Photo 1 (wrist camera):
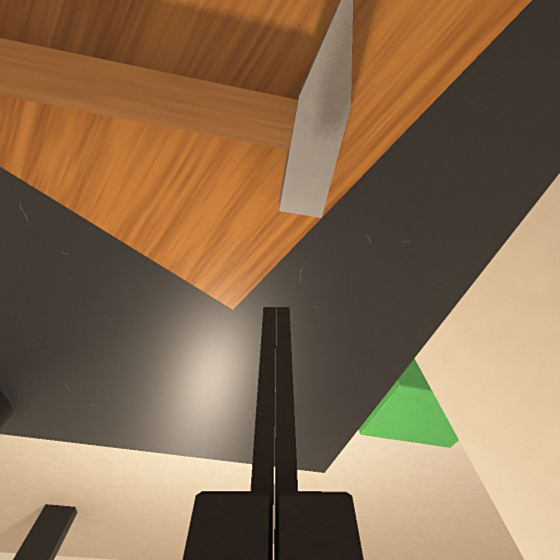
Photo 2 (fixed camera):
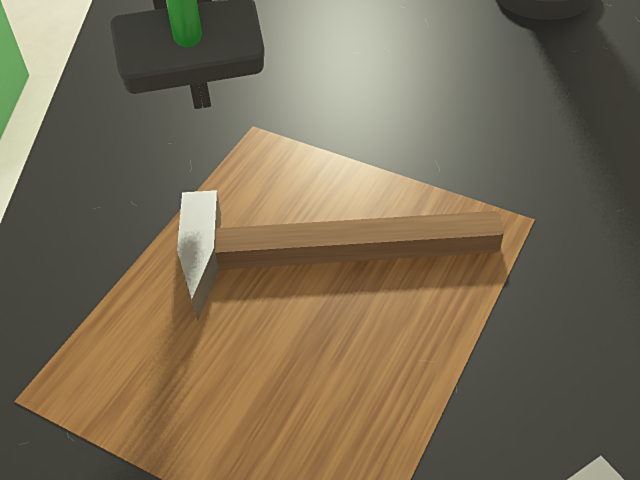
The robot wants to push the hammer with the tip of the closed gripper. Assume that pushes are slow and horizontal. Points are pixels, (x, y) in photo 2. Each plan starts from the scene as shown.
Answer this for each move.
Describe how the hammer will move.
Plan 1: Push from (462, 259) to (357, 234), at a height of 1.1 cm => It slides, and turns counterclockwise by about 10° (seen from above).
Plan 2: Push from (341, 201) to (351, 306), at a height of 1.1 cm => It slides, and turns clockwise by about 40° (seen from above).
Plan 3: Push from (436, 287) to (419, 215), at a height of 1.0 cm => It slides, and turns counterclockwise by about 15° (seen from above).
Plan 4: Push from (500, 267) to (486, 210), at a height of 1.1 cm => It slides, and turns counterclockwise by about 10° (seen from above).
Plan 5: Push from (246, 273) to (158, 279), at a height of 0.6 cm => It slides, and turns clockwise by about 40° (seen from above).
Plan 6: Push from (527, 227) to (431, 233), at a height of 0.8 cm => It slides along with almost no turn.
